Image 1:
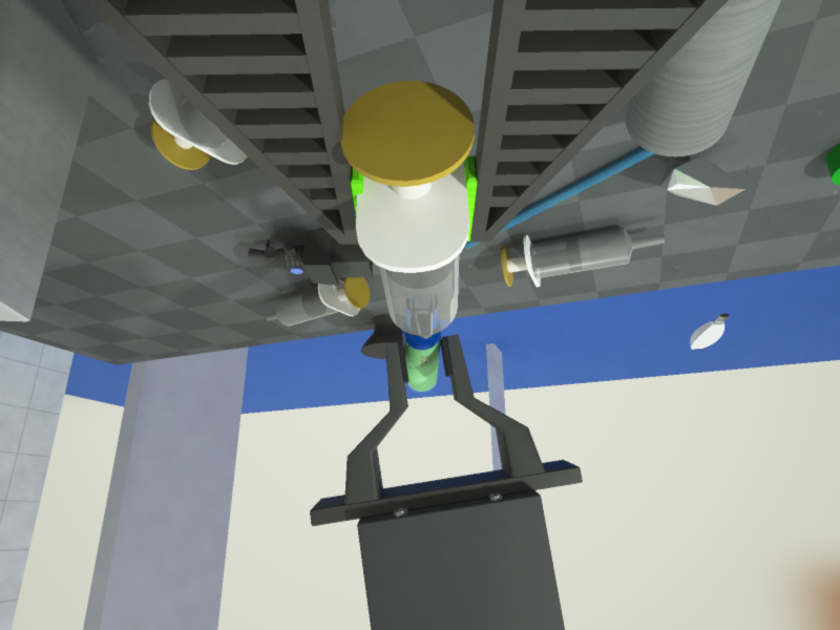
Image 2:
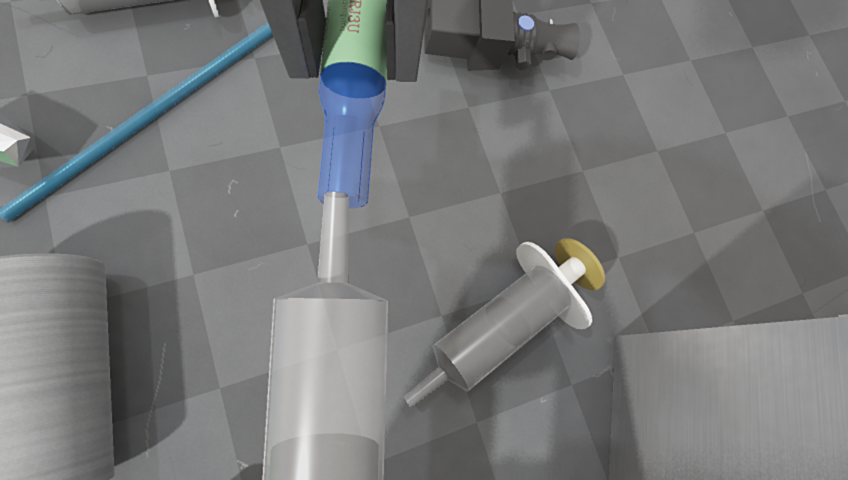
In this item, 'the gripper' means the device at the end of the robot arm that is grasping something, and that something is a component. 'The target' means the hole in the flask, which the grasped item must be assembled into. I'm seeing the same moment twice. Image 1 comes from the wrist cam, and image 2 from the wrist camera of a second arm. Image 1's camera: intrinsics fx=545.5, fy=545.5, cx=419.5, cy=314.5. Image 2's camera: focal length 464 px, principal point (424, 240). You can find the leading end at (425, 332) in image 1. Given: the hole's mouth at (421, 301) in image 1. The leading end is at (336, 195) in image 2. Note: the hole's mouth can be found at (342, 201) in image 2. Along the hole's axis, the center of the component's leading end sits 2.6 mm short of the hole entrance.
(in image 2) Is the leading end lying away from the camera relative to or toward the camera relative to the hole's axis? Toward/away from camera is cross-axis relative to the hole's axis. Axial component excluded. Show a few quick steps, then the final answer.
Image 2: leading end at (336, 195), hole at (342, 201)
Image 1: leading end at (425, 332), hole at (421, 301)
Let g be the gap along the axis, d the offset away from image 2's camera, and s the offset to the right in image 2
s ≈ -1.3 mm
In image 2 it looks -1.1 mm out along the axis: 0.96 g + 0.29 d = -1.1
In image 1 it looks -10.0 mm out along the axis: 0.41 g + 0.91 d + 0.01 s = -10.0
Solving: g = 2.5 mm, d = -12.1 mm
So: Toward
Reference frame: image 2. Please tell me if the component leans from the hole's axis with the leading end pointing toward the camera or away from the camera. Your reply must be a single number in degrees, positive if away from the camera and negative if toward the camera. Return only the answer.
-4
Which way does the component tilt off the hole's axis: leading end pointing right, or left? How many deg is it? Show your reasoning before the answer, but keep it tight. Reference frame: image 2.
Leading end at (336, 195)
30 mm back along its center line: (329, 359)
If it were straight, that would be at (321, 360)
The difference has a component of 8.1 px right
At about 5.82 px/mm, that's 8.1 / 5.82 = 1.4 mm
Its rear end leans asin(1.4 / 30) = 3° that way, so its leading end points left
So: Left, 3°
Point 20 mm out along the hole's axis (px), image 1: (421, 273)
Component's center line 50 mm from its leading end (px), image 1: (417, 245)
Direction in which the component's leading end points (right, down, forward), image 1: [0.05, 0.45, 0.89]
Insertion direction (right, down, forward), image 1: [0.00, 0.39, 0.92]
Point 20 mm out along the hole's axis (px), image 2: (334, 295)
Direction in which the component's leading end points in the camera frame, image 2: [0.01, -0.99, 0.15]
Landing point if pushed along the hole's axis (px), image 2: (337, 182)
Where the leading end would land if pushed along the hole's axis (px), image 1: (425, 335)
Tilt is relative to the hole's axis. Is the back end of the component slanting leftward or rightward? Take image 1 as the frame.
It slants leftward.
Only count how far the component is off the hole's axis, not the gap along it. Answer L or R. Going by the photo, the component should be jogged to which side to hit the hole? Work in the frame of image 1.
L
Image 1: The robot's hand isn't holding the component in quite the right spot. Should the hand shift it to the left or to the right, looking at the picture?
It should shift it to the left.
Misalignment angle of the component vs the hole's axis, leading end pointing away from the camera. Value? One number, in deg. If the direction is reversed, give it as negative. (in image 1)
-4
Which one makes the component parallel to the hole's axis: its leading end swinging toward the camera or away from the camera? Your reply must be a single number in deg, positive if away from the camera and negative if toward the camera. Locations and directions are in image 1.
4
